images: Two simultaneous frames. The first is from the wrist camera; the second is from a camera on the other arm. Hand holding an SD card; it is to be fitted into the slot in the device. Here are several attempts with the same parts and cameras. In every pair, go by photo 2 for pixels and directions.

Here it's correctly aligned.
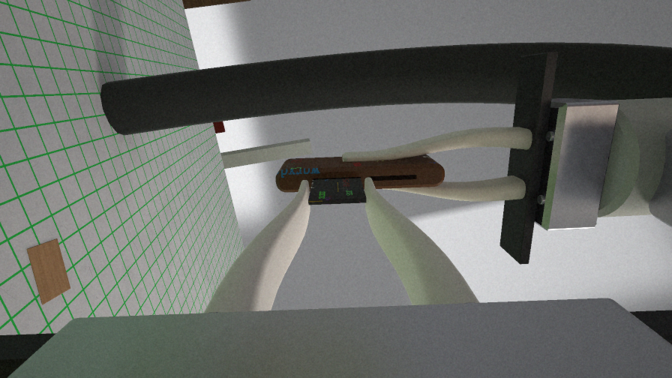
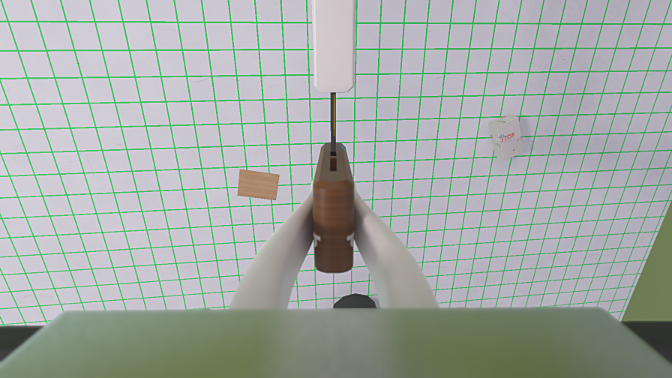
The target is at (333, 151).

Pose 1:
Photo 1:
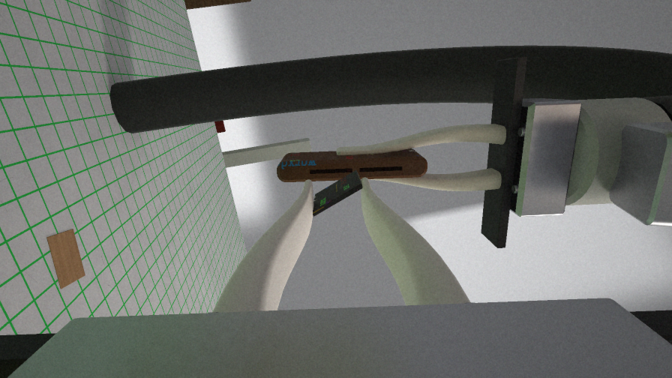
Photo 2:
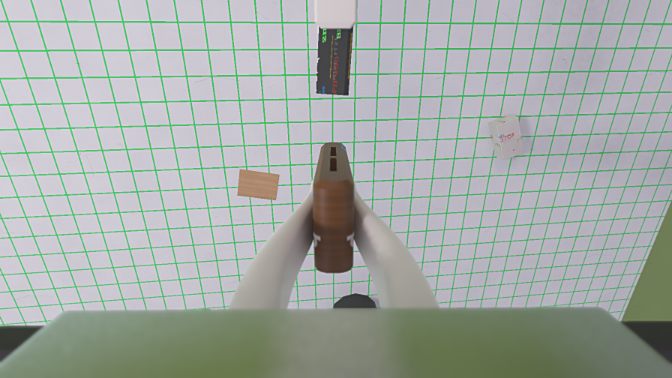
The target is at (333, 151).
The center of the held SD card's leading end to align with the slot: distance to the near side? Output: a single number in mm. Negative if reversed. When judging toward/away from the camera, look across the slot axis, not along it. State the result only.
-2.9

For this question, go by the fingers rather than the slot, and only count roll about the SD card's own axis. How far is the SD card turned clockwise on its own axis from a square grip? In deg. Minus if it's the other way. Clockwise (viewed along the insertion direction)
-29

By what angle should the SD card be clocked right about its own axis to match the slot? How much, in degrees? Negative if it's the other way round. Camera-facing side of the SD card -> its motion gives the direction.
-29

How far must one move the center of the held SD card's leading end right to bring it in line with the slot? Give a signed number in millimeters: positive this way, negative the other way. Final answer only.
0.8

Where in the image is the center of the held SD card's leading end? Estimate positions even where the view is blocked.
(331, 94)

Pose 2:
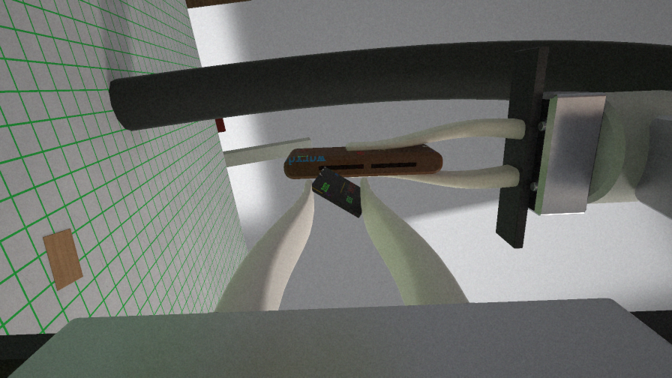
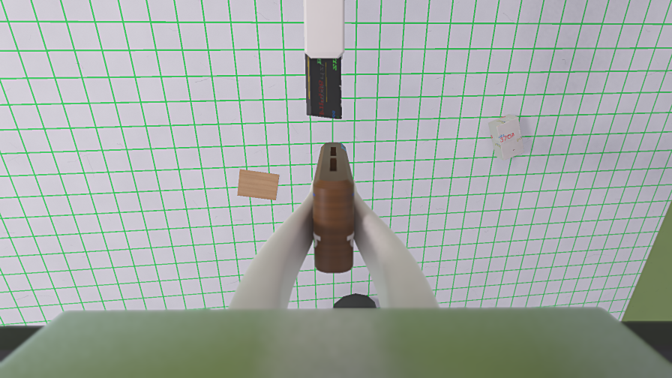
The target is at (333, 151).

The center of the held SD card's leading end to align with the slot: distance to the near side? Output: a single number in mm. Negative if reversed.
-1.2

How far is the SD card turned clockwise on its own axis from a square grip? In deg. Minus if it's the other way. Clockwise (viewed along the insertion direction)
31

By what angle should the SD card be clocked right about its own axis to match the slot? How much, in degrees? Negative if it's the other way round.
32

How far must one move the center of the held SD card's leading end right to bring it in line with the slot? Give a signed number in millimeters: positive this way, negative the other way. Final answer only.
3.3

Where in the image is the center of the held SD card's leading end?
(325, 117)

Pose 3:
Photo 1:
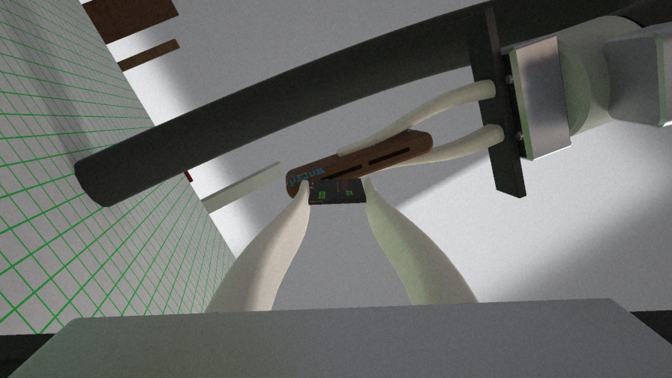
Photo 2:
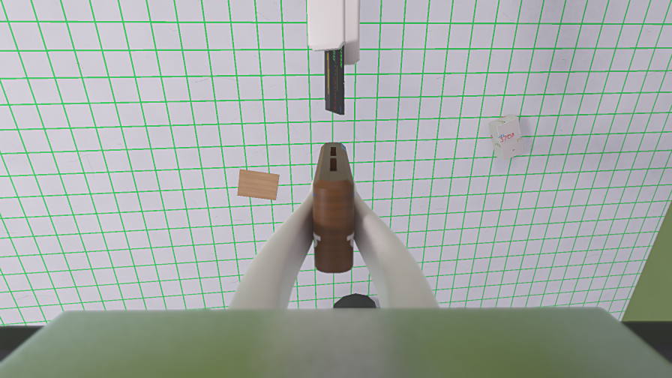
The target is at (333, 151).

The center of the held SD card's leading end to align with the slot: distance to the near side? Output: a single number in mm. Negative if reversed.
4.9

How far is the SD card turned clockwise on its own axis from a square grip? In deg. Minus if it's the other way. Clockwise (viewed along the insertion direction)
0

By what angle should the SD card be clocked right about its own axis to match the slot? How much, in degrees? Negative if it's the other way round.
16

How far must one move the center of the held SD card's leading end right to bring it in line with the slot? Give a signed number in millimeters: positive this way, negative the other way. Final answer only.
-1.1

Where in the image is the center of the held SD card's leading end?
(335, 112)

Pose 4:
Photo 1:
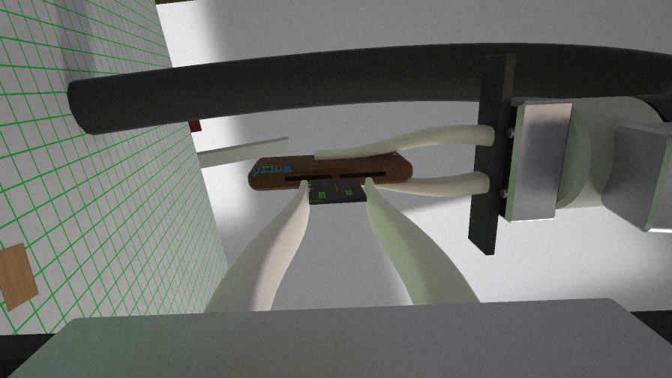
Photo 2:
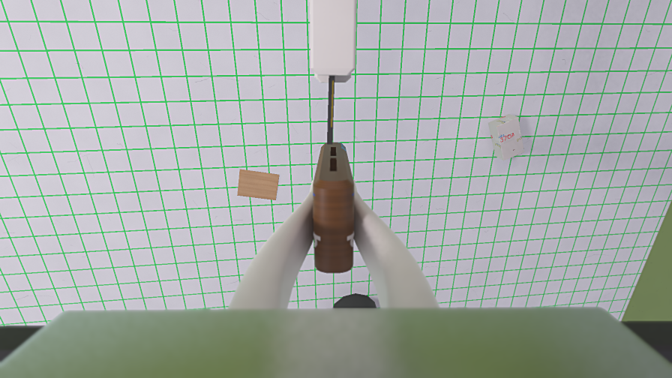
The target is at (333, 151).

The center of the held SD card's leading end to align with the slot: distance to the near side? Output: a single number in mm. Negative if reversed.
-12.6

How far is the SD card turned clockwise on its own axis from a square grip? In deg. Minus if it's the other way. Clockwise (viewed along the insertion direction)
0

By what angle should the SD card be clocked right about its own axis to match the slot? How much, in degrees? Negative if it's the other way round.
0

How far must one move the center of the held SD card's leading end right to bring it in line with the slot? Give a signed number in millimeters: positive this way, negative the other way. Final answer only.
1.3

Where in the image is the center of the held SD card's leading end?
(330, 140)
